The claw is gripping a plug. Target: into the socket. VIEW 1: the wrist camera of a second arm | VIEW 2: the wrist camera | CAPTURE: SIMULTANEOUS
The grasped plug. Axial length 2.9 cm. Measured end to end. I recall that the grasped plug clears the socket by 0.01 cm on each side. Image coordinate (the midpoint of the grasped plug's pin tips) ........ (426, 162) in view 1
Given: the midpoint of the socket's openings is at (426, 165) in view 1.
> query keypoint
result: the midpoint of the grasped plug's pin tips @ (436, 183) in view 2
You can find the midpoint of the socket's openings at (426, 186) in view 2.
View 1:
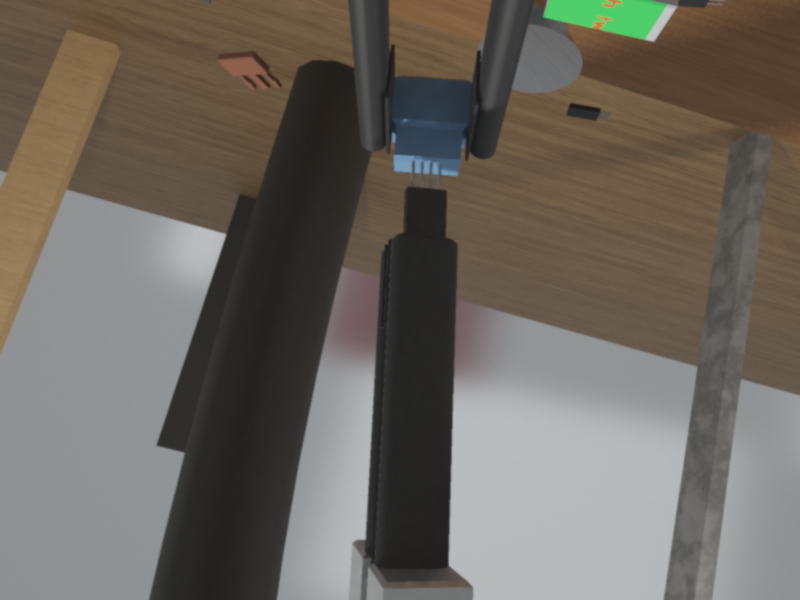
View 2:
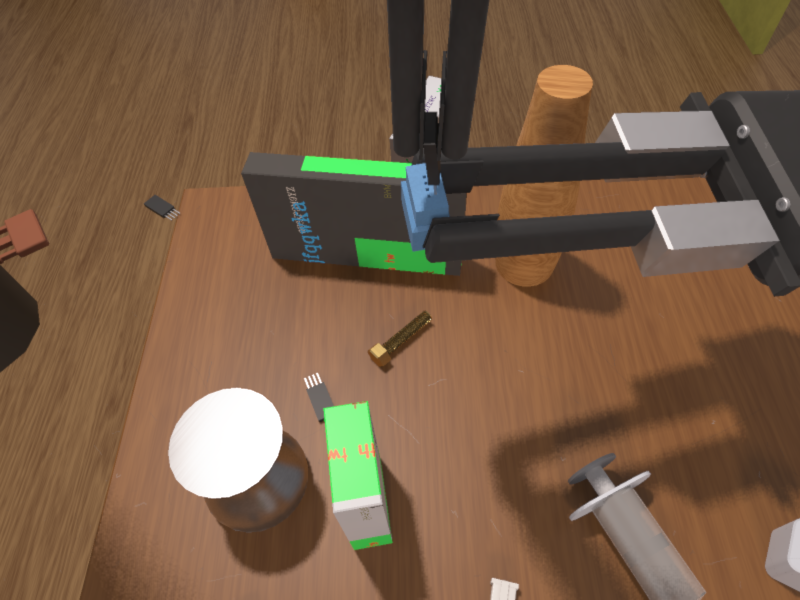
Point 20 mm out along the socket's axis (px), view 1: (421, 233)
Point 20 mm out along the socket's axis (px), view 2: (428, 146)
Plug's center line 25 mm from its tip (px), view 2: (431, 136)
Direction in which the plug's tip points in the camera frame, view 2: [0.11, 0.35, 0.93]
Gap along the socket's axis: 0.5 mm
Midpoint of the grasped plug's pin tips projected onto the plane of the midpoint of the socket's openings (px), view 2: (435, 184)
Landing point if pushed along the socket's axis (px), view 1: (426, 160)

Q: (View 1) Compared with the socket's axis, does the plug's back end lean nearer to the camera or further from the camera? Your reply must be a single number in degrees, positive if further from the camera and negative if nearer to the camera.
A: 6

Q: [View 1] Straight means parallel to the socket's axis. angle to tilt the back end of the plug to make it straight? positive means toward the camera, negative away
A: +6°

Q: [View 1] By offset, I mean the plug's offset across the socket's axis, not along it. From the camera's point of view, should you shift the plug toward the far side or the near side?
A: The far side

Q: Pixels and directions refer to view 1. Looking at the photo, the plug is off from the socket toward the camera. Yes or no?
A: Yes

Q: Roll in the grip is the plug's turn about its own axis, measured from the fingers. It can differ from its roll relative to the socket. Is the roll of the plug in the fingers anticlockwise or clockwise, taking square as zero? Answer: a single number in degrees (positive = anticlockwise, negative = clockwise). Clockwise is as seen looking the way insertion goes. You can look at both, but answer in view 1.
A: 0

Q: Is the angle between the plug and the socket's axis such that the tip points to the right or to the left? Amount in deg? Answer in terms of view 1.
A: Left, 3°

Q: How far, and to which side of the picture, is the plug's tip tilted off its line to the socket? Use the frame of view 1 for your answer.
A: 3° to the left

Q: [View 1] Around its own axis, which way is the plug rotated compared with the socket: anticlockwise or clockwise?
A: Clockwise

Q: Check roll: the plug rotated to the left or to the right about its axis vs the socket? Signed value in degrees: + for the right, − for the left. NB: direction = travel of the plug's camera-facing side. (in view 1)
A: 14

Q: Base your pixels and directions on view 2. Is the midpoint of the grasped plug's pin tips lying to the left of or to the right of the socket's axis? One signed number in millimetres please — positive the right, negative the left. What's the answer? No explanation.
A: 3.0

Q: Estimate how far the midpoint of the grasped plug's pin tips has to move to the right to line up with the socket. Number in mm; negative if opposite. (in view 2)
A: -3.0
